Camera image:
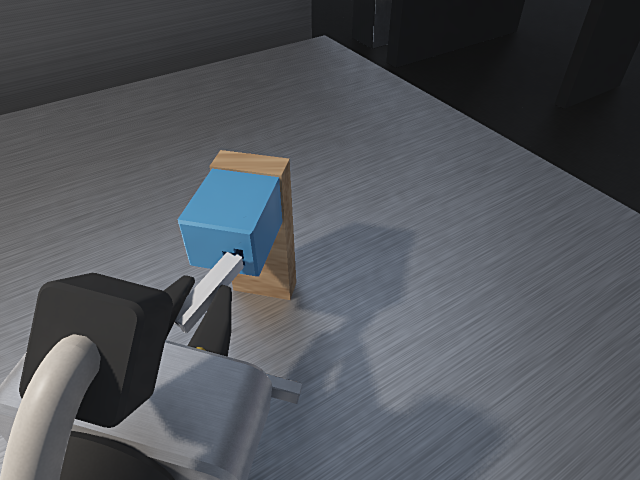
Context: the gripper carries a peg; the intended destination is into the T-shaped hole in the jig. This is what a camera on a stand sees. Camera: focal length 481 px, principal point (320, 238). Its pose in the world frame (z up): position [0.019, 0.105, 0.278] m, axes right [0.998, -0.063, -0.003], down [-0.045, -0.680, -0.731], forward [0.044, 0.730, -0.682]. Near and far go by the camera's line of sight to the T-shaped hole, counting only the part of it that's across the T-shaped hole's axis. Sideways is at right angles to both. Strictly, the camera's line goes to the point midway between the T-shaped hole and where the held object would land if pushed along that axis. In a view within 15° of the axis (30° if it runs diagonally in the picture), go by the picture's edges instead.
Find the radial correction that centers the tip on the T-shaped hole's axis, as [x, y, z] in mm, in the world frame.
[-2.5, 0.7, -2.5]
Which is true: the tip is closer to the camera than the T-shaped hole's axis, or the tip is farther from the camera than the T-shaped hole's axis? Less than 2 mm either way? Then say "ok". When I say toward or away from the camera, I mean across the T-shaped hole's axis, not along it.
closer
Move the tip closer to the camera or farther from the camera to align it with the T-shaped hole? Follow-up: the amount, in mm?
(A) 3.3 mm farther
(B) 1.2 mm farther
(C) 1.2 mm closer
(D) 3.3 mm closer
A
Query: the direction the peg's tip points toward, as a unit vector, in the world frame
[0.58, 0.80, 0.16]
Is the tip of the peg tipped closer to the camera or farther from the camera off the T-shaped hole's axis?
closer
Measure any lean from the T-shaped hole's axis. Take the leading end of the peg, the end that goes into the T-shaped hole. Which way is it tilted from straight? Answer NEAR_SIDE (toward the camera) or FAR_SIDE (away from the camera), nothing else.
NEAR_SIDE
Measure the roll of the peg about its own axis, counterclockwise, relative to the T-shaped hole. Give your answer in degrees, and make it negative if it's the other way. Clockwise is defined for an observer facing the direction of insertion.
-7
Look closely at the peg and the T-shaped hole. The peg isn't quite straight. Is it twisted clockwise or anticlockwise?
clockwise
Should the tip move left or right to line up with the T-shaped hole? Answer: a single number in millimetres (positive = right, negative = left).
-1.3
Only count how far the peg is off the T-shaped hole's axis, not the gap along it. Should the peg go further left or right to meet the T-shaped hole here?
left
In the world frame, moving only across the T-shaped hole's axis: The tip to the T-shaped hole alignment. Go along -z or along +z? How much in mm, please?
-z, 2.5 mm
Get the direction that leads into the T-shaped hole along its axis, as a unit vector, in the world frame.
[0.28, 0.96, 0.00]
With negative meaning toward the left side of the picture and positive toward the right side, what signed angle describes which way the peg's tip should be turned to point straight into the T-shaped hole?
-14°
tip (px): (235, 257)
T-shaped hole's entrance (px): (233, 256)
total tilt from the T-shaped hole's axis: 22°
